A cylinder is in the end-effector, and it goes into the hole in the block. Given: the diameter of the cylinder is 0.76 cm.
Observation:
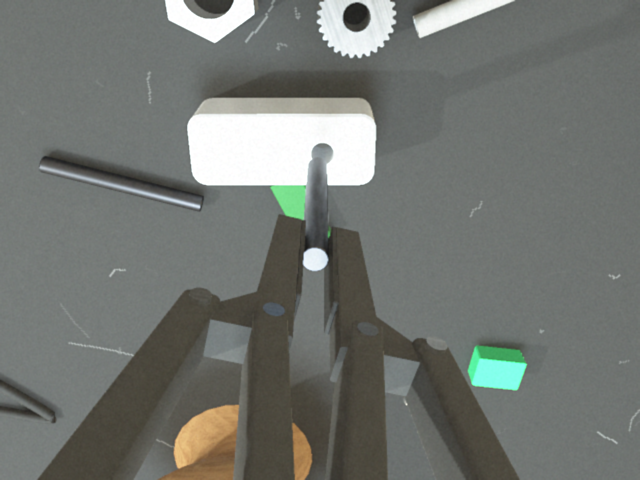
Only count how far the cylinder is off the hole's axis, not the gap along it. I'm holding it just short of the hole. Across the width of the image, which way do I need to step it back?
To the right.

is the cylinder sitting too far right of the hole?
no

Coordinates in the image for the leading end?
(317, 166)

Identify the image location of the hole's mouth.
(322, 154)

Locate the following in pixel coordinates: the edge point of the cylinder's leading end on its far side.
(317, 175)

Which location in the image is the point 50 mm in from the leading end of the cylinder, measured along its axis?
(315, 224)

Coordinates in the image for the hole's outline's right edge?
(334, 154)

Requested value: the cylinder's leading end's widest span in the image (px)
20 px

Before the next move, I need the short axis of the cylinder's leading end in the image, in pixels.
19 px

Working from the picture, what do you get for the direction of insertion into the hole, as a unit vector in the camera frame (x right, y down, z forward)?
[0.01, -0.46, 0.89]

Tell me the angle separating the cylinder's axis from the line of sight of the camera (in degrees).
20°

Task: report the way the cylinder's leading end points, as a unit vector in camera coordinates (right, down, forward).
[0.01, -0.46, 0.89]

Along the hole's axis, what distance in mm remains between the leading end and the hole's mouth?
15.4 mm

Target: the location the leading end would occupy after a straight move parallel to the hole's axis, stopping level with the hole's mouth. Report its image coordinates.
(317, 152)

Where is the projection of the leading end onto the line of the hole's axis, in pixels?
(322, 167)
